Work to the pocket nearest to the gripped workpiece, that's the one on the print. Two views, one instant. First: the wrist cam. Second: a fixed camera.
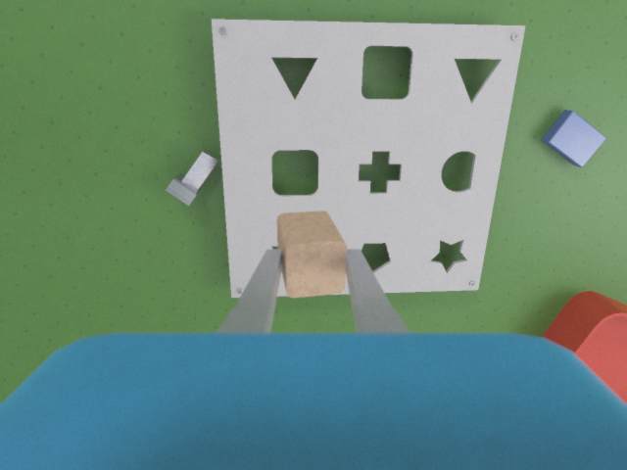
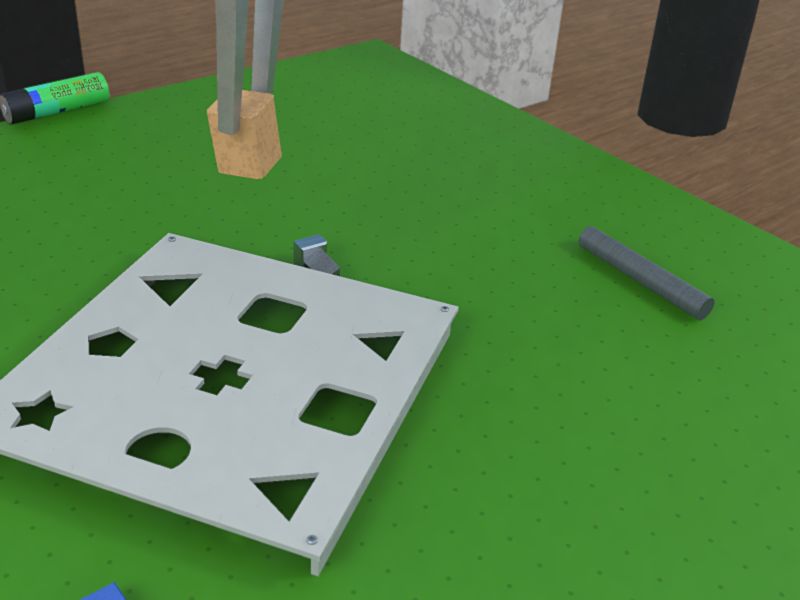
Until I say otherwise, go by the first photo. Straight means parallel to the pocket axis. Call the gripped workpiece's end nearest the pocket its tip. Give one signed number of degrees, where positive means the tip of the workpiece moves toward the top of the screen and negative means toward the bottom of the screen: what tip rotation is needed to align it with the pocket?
-4
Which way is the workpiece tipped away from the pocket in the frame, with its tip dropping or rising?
rising
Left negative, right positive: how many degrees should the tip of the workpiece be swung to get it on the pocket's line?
6°
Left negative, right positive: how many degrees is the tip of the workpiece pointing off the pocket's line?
-6°
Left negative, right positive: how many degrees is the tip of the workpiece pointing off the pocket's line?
-6°
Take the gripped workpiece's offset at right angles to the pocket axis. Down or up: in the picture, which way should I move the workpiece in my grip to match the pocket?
up
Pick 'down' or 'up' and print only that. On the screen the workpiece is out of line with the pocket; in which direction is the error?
down
